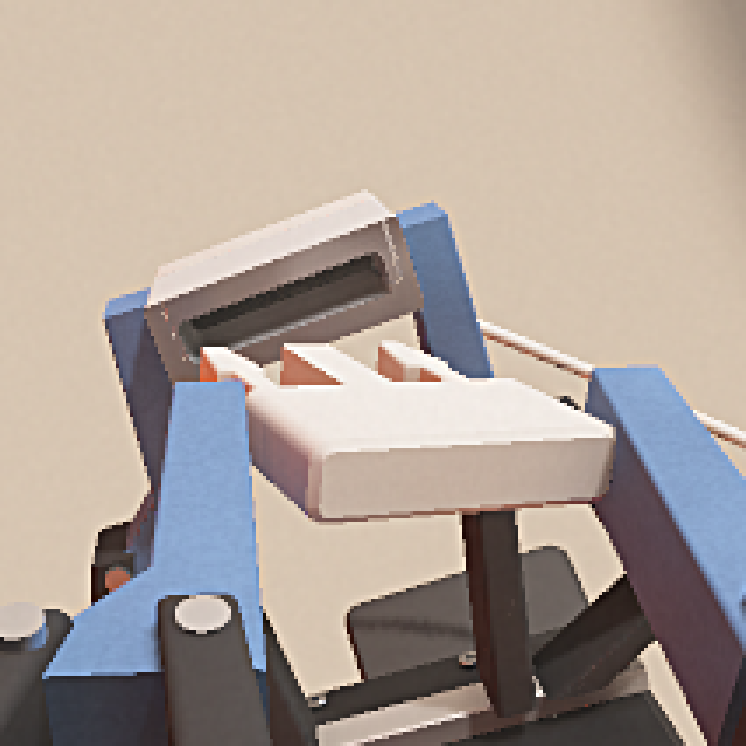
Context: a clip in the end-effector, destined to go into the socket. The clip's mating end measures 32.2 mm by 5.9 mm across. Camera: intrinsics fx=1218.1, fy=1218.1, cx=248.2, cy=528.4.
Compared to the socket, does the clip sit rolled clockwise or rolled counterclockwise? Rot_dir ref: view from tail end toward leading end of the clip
Clockwise
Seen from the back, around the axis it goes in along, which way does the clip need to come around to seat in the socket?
Counterclockwise
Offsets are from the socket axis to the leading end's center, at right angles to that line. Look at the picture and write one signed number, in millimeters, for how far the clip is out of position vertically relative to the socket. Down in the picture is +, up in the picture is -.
+2.8 mm
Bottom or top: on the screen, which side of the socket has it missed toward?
bottom
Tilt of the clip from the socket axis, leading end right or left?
Left
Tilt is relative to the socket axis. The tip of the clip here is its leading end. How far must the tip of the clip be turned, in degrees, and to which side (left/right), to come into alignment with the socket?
19 degrees, right
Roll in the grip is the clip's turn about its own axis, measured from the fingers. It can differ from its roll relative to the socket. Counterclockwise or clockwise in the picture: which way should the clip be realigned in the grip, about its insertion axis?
counterclockwise
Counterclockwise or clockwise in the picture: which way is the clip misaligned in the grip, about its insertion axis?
clockwise
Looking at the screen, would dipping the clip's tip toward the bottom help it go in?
Yes
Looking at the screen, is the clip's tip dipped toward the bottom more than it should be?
No
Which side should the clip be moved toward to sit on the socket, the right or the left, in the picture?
left
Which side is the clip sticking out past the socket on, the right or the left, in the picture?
right
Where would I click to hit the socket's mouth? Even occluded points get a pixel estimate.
[284, 308]
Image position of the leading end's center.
[302, 365]
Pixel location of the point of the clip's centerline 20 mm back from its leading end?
[365, 406]
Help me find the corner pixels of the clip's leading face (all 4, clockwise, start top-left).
[201, 346], [400, 341], [395, 383], [199, 390]
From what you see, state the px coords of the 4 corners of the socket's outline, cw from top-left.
[175, 324], [379, 249], [393, 292], [191, 365]
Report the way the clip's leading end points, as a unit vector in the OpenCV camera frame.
[-0.35, -0.36, 0.86]
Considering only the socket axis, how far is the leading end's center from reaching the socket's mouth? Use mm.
Hard to tell when looking along the axis: roughly 22 to 42 mm. A side view would help.
